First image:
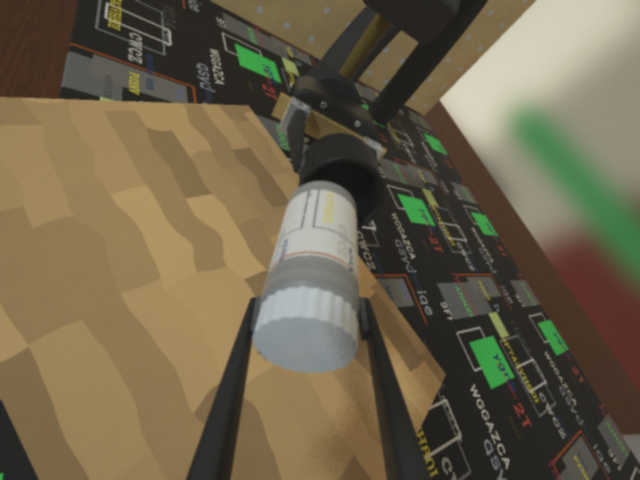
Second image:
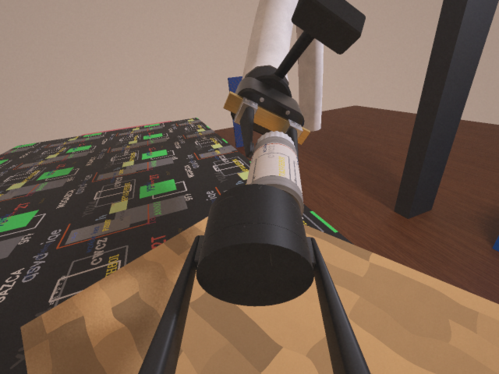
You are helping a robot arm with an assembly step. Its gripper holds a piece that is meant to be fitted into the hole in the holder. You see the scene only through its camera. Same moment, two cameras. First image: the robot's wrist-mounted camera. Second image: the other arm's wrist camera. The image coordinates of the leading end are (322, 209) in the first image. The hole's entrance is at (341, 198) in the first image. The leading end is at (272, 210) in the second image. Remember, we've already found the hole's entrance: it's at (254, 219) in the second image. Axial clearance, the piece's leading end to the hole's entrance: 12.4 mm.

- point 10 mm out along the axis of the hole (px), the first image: (343, 208)
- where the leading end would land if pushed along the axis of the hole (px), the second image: (273, 225)
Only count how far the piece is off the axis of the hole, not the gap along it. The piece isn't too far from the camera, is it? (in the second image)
Yes, it is.
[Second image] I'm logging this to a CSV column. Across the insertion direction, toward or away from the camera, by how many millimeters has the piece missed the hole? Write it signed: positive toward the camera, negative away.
-5.8
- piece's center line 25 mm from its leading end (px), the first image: (318, 237)
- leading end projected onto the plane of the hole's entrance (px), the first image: (321, 198)
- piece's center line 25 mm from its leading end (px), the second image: (273, 187)
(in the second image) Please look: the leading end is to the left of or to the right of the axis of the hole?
right
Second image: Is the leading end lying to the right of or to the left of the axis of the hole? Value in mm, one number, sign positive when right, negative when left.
10.8
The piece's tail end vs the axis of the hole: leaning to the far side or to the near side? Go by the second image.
far side
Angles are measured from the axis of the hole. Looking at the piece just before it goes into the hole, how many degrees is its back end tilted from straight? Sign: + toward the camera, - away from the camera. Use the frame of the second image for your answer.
-3°
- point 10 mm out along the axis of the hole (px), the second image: (254, 207)
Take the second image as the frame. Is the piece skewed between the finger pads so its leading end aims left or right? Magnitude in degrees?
6 degrees left
